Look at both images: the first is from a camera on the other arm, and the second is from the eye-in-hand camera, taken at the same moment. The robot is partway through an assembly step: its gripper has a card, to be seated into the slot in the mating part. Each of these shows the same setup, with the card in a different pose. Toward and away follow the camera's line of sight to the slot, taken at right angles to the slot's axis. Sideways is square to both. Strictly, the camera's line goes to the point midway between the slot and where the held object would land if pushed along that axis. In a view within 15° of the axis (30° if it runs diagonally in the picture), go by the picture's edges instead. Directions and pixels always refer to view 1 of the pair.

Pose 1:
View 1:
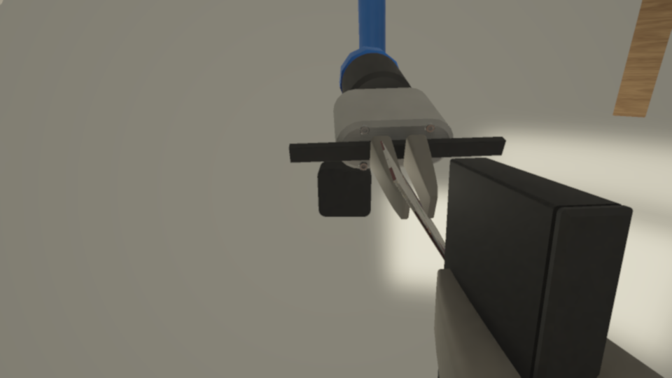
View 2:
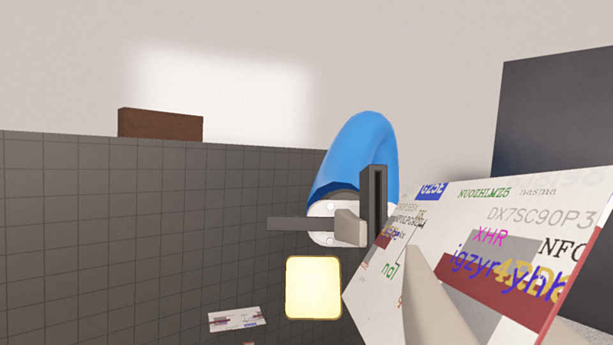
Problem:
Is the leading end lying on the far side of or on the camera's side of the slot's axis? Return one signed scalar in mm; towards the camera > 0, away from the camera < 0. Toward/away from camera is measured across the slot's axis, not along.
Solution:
2
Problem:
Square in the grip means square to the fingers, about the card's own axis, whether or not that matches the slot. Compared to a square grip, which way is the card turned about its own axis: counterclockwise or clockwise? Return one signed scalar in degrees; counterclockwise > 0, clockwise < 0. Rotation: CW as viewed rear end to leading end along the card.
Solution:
-31.9
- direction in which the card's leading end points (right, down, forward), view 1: [-0.09, 0.25, -0.96]
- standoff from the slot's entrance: 3 mm

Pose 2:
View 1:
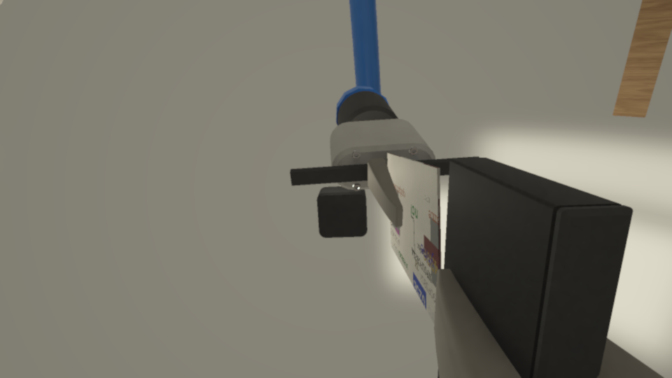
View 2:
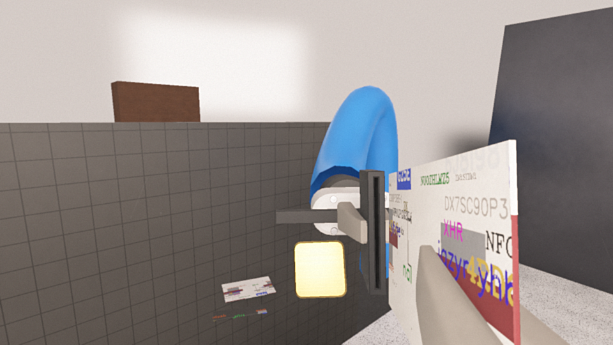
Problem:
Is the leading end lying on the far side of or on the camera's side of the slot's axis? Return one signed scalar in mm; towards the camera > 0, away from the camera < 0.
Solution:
-4
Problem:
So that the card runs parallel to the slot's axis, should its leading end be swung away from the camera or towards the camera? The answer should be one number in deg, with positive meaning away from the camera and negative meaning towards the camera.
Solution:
4.4
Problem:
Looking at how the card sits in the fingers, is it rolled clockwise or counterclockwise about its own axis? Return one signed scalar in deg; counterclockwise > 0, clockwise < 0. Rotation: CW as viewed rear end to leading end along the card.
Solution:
0.0
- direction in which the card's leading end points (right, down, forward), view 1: [0.02, 0.16, -0.99]
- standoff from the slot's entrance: 20 mm

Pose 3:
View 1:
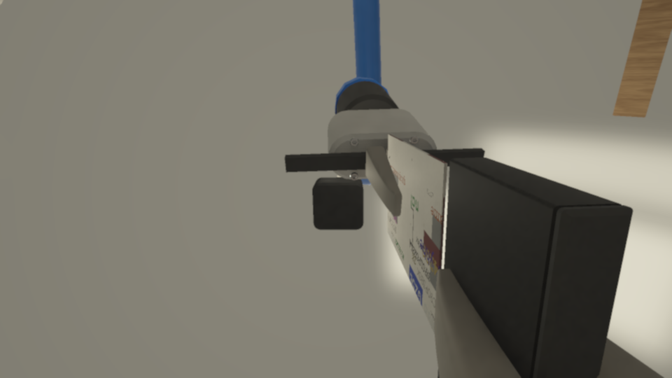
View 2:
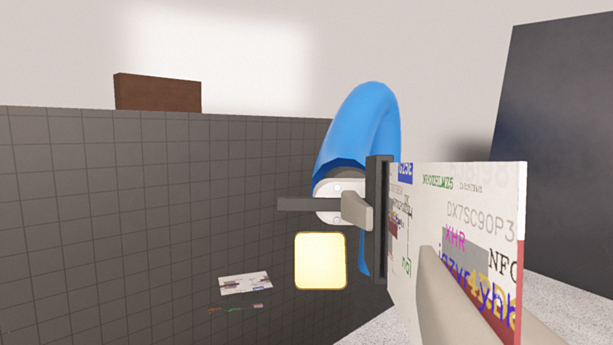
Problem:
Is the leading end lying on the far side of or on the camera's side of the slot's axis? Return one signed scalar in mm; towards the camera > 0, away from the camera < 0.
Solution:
0
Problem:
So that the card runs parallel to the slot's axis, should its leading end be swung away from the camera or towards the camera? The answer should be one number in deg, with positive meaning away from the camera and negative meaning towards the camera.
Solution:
0.0
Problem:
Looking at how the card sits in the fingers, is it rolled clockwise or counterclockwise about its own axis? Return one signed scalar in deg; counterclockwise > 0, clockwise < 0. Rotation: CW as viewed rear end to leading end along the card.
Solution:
0.0
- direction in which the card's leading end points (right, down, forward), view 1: [0.02, 0.25, -0.97]
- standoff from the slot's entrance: 14 mm

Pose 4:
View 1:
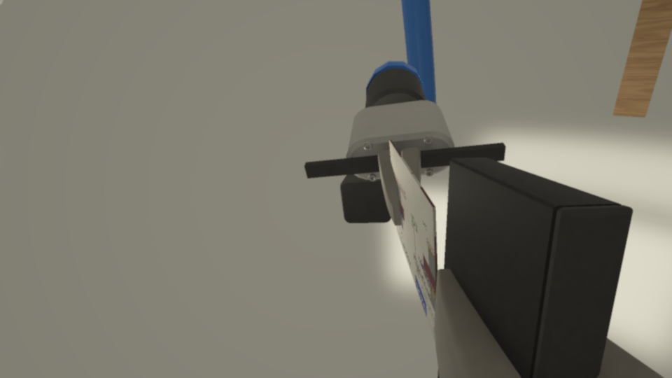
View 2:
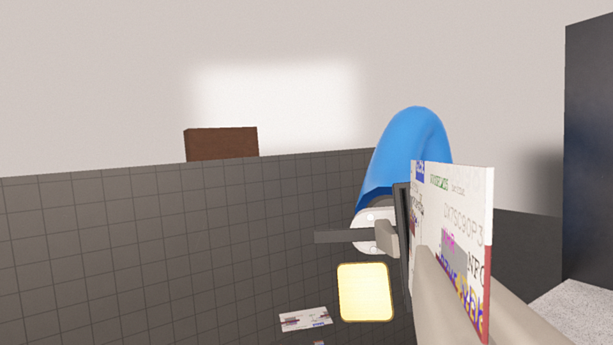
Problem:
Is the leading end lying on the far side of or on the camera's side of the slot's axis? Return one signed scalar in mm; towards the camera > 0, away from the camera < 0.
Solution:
-11
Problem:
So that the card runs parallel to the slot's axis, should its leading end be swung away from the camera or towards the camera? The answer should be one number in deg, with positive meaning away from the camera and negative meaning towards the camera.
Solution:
-4.6
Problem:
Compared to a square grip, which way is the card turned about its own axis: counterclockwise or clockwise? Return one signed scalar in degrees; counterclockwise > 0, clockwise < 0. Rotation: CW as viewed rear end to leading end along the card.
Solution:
0.6
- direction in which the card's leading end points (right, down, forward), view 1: [-0.01, 0.36, -0.93]
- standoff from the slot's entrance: 19 mm

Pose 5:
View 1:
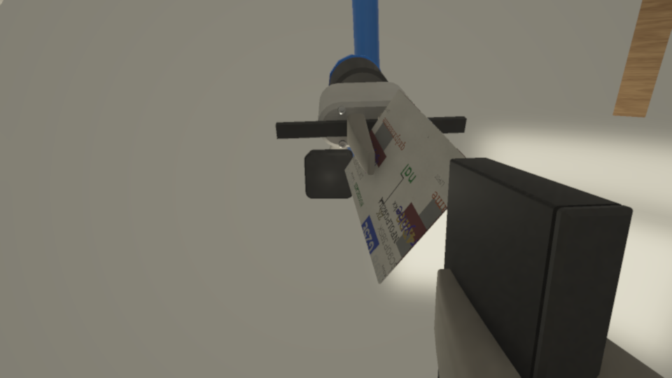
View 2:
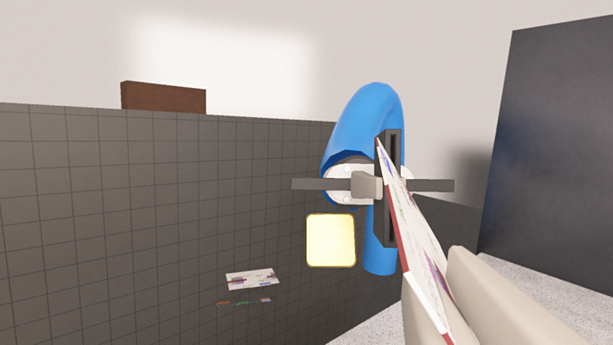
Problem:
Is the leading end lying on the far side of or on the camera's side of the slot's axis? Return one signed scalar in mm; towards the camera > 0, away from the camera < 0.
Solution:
0
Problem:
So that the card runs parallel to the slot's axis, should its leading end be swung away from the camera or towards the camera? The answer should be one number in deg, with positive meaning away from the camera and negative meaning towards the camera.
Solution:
-18.4
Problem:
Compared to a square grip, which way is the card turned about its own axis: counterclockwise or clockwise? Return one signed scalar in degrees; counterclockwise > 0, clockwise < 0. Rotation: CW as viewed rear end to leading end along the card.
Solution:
32.3
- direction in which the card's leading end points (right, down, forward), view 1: [0.12, 0.54, -0.83]
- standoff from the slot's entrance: 31 mm

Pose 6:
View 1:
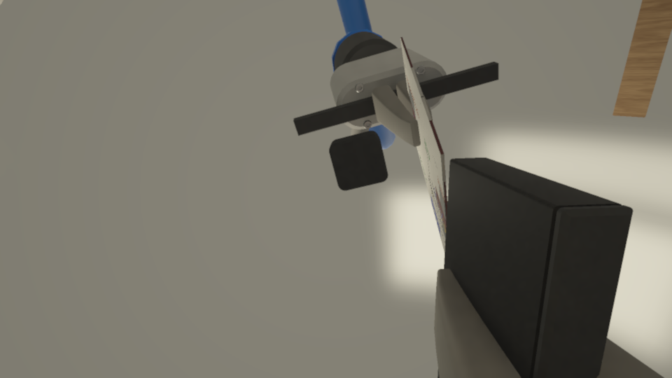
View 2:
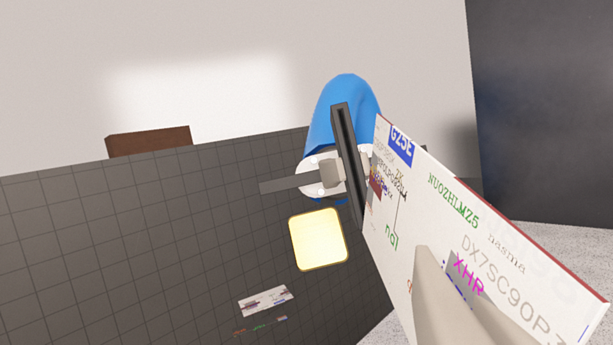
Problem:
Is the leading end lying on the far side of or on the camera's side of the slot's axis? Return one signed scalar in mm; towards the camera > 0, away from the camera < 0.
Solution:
3
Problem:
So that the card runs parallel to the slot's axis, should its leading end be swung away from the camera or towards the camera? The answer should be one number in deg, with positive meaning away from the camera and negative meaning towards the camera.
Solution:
-20.3
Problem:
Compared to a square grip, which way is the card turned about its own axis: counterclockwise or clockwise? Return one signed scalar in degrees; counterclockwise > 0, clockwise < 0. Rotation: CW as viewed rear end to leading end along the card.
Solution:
-2.0
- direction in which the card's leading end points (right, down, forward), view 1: [-0.03, 0.68, -0.73]
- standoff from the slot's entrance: 20 mm
